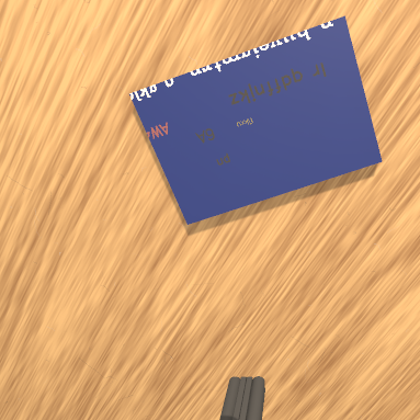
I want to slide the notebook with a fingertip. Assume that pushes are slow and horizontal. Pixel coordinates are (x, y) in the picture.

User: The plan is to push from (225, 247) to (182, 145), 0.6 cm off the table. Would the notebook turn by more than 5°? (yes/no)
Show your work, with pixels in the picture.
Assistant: In the picture, it goes mostly up.
The center of mass is at (260, 128).
The push's line passes left of the center of mass.
Pushing up, left of the center of mass, turns it clockwise.
Answer: yes
